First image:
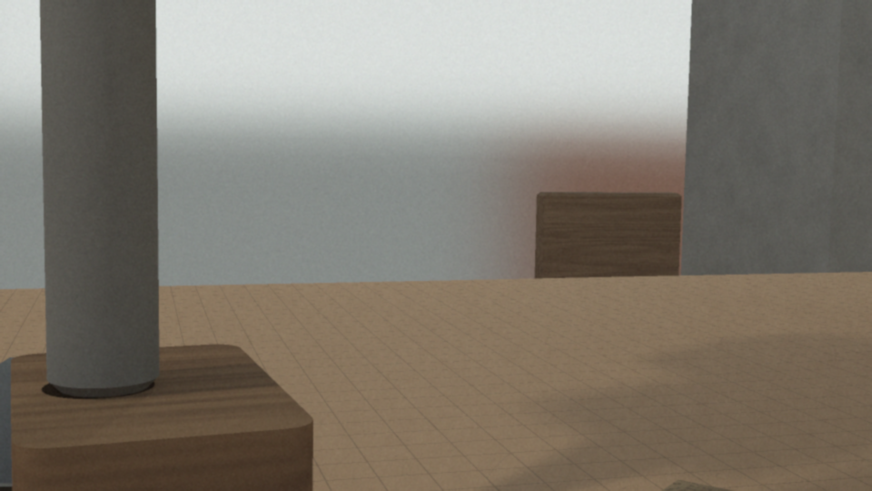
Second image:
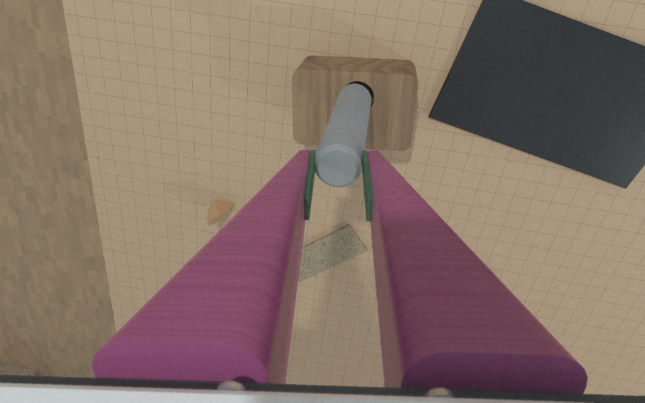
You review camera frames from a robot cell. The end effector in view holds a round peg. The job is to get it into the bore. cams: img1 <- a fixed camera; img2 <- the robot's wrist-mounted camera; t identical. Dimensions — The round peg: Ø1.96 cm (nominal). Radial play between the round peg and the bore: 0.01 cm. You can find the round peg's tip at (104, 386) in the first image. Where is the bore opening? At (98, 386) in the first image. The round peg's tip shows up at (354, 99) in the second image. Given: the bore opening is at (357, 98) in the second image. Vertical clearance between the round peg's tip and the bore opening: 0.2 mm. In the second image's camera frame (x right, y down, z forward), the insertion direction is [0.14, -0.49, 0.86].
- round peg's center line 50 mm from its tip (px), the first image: (100, 110)
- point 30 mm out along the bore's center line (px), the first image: (96, 222)
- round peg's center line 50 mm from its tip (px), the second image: (347, 129)
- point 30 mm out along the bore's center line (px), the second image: (353, 114)
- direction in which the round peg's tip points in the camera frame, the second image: [0.14, -0.49, 0.86]
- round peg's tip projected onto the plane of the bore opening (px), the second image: (354, 99)
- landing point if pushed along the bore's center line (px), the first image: (104, 387)
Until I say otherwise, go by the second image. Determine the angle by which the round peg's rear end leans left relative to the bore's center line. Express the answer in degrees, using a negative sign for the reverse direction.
0
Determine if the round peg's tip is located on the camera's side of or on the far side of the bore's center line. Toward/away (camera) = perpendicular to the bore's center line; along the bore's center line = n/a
far side
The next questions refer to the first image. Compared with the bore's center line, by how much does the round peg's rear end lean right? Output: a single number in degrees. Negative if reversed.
0
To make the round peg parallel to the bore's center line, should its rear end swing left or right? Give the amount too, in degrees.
0°
